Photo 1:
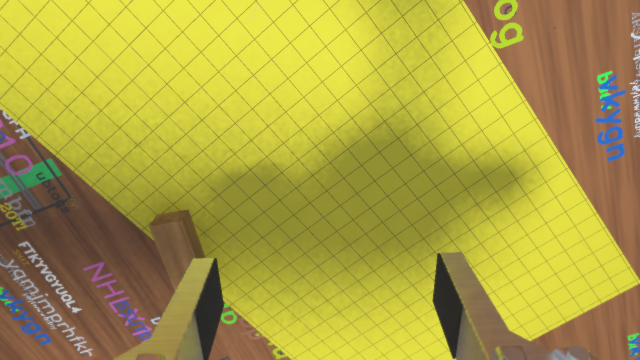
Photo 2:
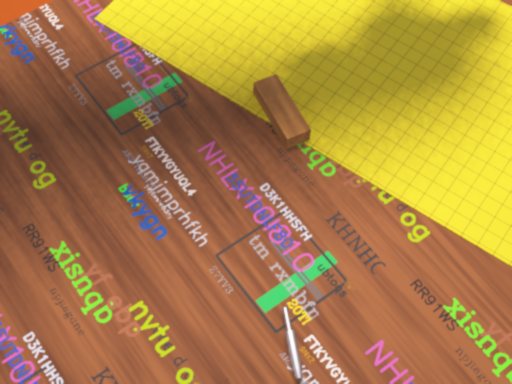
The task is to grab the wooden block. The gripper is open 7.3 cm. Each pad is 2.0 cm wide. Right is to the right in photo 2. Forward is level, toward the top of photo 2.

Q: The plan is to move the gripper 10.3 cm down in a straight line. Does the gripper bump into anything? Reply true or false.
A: false
